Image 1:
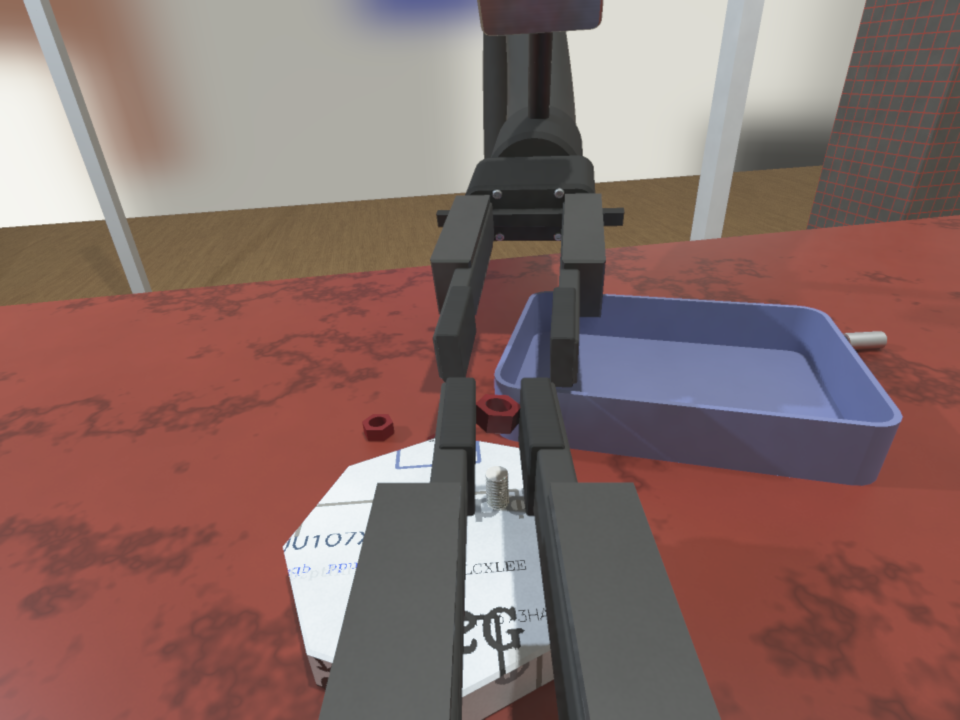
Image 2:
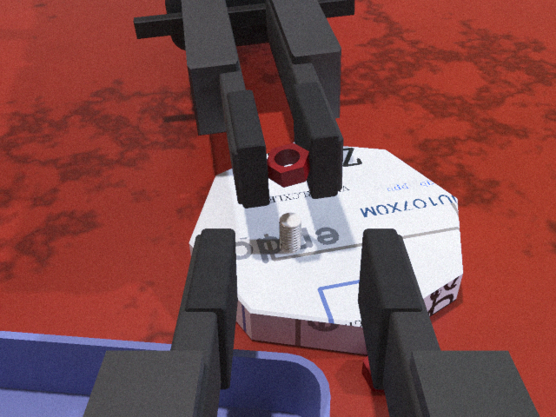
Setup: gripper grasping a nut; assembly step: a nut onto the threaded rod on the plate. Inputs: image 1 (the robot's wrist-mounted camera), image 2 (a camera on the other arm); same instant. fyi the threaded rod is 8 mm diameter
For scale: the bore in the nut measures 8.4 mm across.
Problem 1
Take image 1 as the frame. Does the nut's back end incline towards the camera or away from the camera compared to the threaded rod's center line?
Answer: away
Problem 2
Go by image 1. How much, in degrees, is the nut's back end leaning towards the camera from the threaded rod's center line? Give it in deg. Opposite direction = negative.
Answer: -3
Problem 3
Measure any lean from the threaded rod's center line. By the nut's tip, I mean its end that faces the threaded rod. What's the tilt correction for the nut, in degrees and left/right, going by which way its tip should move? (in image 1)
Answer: 8° right
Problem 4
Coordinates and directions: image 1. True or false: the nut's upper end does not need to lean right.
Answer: true
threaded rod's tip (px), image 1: (496, 472)
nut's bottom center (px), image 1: (496, 423)
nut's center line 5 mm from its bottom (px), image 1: (498, 409)
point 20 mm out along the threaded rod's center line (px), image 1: (495, 424)
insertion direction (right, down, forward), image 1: [0.04, 0.88, 0.48]
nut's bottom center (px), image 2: (289, 173)
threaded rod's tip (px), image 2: (290, 219)
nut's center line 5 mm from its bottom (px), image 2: (287, 161)
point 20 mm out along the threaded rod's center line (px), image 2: (290, 174)
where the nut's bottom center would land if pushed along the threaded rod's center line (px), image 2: (289, 219)
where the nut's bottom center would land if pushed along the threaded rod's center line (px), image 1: (497, 472)
